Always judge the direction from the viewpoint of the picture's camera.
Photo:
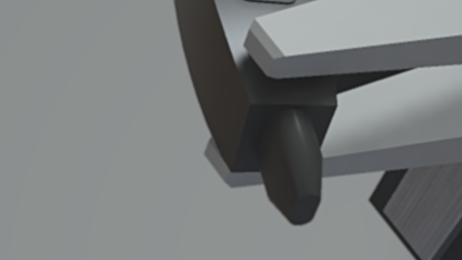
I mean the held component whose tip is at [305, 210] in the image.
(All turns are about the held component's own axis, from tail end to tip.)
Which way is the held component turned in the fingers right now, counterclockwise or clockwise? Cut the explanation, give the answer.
counterclockwise
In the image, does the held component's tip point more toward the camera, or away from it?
toward
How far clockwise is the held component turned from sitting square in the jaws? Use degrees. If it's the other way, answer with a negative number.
-6
